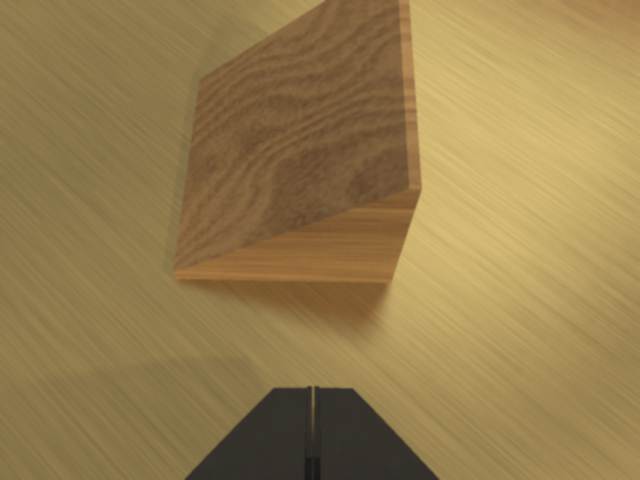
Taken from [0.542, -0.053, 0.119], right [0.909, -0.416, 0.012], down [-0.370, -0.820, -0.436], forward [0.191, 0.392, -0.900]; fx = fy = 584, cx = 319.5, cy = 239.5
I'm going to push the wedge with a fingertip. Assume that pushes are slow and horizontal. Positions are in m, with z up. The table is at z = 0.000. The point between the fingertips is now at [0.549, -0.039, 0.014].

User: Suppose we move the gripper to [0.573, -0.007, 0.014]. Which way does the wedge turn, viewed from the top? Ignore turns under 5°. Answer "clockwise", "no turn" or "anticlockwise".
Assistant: anticlockwise

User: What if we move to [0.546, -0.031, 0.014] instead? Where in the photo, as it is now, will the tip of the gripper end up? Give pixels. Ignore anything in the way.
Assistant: [280, 387]

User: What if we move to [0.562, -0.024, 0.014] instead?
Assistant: [346, 320]

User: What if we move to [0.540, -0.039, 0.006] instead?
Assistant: [267, 451]
